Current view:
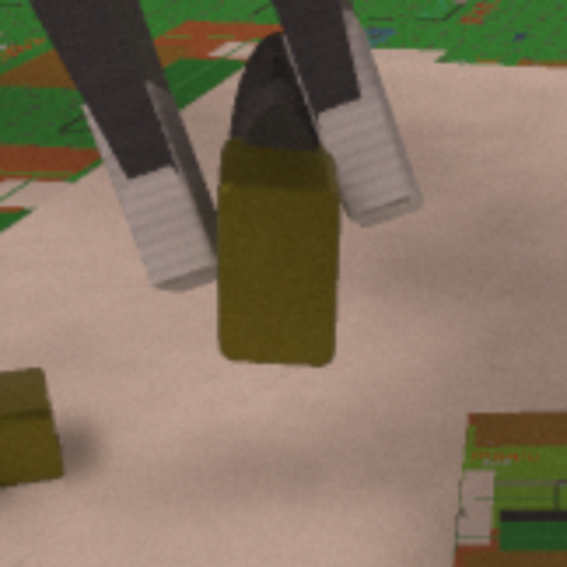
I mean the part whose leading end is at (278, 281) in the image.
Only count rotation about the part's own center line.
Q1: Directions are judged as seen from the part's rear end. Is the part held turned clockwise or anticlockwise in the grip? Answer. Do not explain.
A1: anticlockwise
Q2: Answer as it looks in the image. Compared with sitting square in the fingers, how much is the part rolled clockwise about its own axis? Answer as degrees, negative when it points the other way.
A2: 25
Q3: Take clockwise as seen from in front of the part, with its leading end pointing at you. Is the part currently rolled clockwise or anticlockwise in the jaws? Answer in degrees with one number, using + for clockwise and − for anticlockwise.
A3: 25
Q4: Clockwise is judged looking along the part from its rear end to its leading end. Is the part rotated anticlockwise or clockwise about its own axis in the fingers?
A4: anticlockwise
